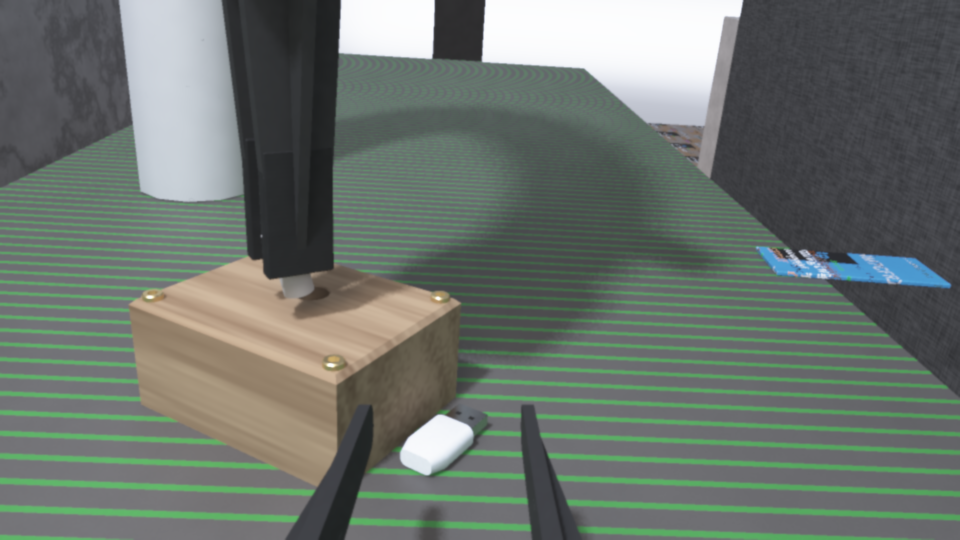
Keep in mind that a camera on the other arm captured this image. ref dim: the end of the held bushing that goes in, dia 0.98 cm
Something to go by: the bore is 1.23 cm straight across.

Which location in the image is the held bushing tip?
[299, 291]
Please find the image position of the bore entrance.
[311, 292]
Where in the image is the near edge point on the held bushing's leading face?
[299, 297]
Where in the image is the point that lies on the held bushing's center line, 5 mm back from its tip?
[295, 277]
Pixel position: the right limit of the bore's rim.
[329, 291]
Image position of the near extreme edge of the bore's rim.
[312, 299]
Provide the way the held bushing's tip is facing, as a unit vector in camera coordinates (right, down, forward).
[0.15, 0.90, 0.41]
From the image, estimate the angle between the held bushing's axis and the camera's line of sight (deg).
67°
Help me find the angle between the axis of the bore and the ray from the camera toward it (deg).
66°
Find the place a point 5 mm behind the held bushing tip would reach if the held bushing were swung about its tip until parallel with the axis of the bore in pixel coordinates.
[298, 277]
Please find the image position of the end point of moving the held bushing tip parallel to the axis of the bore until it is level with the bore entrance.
[300, 313]
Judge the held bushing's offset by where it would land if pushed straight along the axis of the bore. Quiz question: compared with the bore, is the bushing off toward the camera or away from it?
Toward it
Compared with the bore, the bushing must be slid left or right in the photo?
Right
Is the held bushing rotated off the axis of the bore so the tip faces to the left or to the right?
right
